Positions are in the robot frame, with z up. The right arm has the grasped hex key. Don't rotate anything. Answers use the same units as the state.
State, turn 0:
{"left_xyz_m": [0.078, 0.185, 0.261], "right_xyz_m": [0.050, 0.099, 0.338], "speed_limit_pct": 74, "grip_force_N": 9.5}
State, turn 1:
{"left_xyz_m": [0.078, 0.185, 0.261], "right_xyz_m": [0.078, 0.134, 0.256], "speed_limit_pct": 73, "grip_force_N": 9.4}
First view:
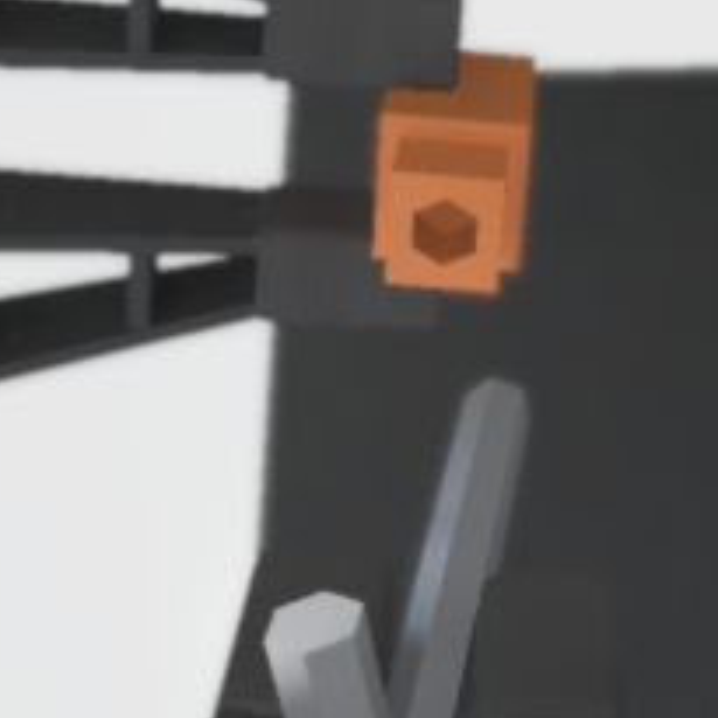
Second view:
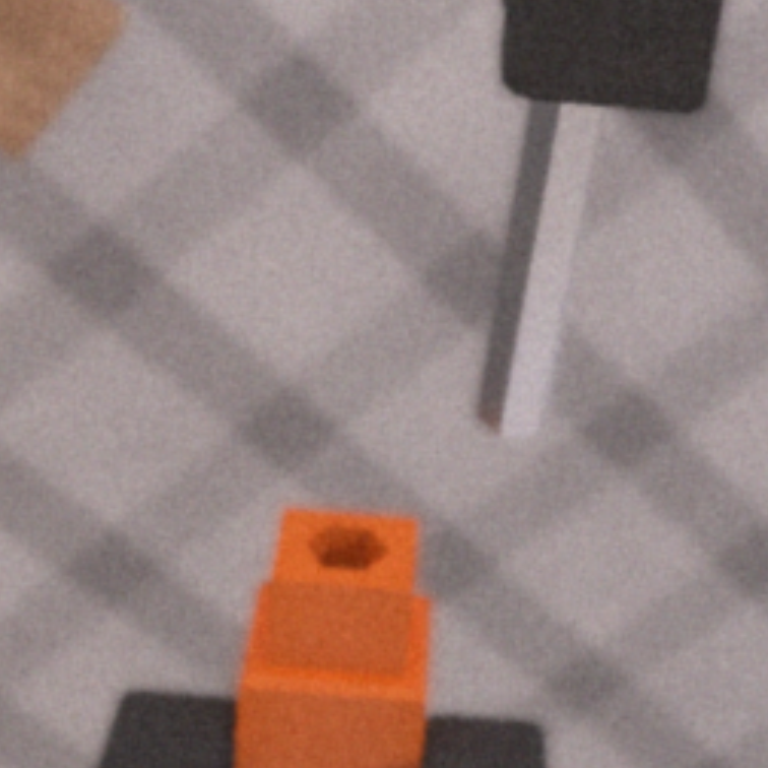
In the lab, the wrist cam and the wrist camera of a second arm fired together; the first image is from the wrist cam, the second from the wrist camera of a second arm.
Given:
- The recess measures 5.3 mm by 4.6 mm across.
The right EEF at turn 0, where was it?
[0.050, 0.099, 0.338]

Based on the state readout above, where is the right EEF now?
[0.078, 0.134, 0.256]

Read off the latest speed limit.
73%

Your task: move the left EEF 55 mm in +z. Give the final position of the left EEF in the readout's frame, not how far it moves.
[0.078, 0.185, 0.316]
